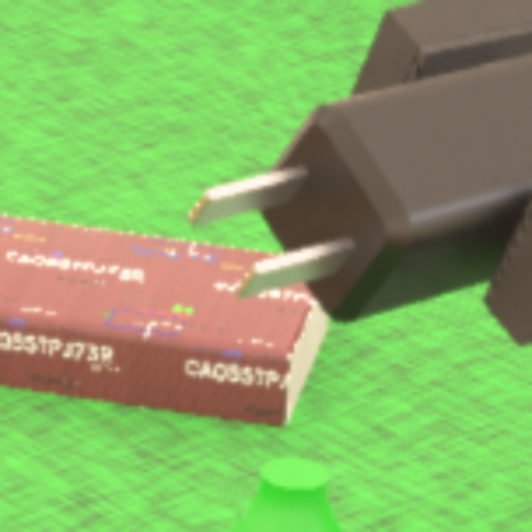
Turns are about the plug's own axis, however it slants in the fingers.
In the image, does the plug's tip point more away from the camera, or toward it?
toward

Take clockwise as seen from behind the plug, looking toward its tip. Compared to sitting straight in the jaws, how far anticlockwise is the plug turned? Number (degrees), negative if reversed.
11
